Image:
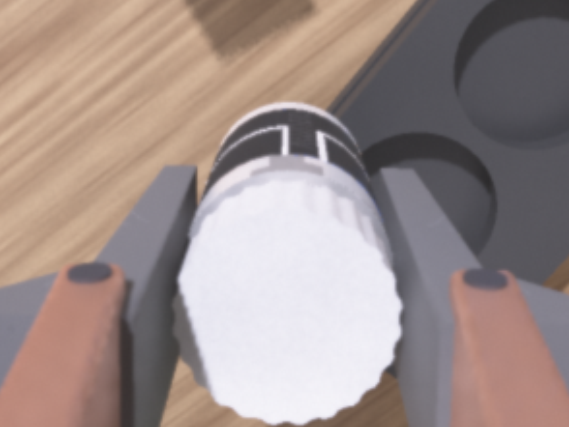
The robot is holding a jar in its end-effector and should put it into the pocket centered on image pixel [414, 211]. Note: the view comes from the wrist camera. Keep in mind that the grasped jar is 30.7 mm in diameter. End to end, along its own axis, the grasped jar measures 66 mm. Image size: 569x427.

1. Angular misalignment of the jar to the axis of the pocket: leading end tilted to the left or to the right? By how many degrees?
0 degrees

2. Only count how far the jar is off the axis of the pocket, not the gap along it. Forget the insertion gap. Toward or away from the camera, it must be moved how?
Away from the camera

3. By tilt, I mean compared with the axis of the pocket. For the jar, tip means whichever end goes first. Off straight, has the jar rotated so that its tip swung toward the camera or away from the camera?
Away from the camera

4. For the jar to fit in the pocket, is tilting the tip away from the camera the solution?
No
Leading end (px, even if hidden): (288, 173)
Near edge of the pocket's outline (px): (395, 135)
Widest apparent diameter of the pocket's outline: 167 px
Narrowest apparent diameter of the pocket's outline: 152 px
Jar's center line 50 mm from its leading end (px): (287, 268)
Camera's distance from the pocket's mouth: 17.9 cm
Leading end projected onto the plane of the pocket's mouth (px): (288, 170)
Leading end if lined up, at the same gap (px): (415, 214)
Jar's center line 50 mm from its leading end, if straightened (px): (298, 297)
